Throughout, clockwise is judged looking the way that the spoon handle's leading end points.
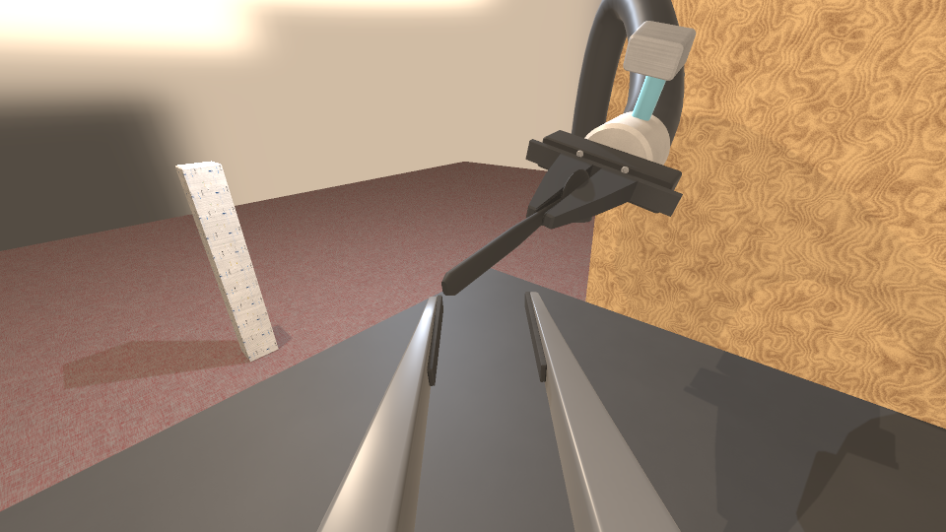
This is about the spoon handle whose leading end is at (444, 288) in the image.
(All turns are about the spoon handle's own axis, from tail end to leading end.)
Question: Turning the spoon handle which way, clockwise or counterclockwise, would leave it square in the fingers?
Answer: counterclockwise
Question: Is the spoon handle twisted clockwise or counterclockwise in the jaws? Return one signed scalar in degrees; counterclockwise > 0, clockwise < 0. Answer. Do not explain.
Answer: -16
